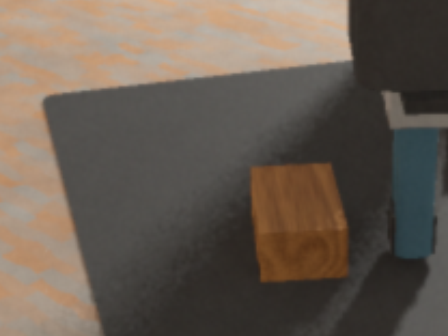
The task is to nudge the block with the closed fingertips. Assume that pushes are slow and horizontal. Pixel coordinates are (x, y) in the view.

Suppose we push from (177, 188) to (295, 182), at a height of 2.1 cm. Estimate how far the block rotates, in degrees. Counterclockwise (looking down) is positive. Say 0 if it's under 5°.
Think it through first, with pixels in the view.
In the view, it goes mostly right.
The center of mass is at (297, 219). Projected to the push's height, it's at (296, 205).
The push's line passes above the center of mass.
Pushing right, above the center of mass, turns it clockwise.
Answer: -38
